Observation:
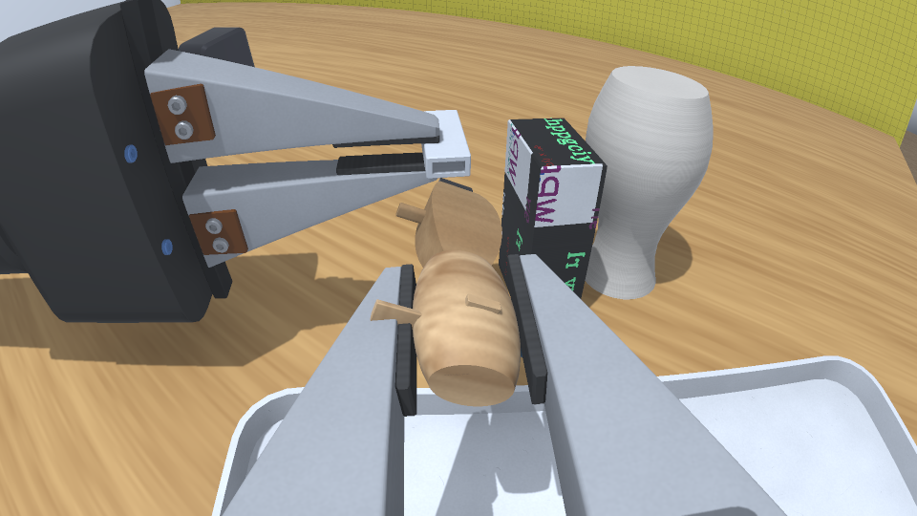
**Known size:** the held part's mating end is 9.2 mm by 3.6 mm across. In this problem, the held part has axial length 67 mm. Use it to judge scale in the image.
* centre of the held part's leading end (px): [453, 188]
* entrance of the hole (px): [448, 167]
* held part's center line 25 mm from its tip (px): [458, 240]
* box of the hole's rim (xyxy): [432, 160, 465, 174]
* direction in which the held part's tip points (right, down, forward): [-0.07, -0.59, 0.81]
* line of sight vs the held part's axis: 28°
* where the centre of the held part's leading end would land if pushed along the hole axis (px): [448, 167]
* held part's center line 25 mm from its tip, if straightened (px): [467, 248]
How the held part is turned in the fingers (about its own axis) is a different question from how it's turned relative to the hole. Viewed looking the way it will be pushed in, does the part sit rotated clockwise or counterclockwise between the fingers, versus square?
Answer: clockwise
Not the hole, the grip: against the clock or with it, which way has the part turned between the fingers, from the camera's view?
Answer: with
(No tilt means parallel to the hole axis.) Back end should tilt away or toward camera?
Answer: away
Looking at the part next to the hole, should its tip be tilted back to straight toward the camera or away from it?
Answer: Its tip should be tilted back toward the camera.
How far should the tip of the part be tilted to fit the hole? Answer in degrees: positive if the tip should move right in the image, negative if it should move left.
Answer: -4°
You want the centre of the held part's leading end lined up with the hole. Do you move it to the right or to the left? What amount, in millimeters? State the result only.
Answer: 0 mm
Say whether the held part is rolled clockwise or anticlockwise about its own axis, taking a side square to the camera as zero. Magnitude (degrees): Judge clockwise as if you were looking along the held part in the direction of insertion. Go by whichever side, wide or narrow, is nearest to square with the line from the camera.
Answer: 27° clockwise
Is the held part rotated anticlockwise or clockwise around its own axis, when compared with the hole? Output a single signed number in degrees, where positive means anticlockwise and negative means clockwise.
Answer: -22
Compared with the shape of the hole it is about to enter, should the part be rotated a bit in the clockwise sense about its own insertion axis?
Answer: No
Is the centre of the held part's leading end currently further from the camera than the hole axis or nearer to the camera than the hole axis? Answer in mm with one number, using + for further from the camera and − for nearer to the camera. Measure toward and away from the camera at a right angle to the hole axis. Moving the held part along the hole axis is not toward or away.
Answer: 0
